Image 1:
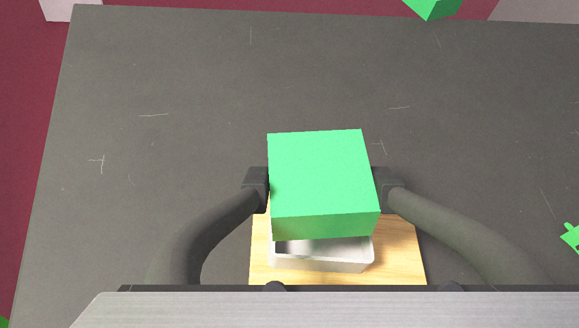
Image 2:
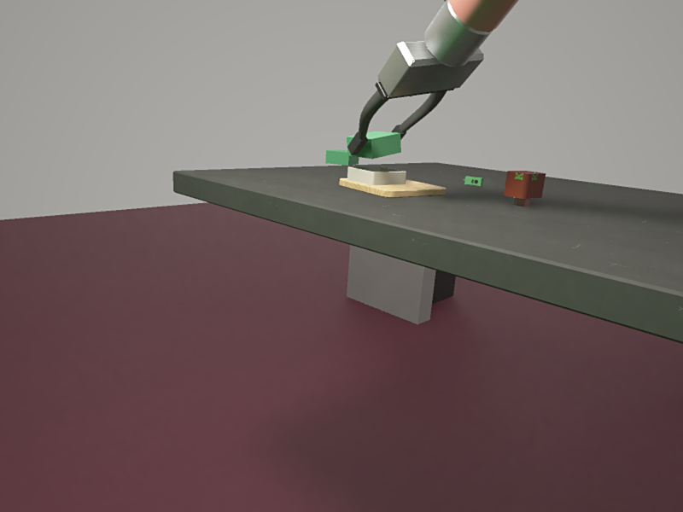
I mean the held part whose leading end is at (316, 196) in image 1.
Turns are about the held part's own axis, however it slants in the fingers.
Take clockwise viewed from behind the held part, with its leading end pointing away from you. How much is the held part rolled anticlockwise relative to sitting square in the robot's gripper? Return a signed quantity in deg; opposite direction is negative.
4
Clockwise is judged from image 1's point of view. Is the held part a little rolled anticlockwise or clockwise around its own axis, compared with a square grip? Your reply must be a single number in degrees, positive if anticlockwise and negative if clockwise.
4
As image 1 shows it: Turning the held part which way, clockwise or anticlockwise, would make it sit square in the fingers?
Clockwise
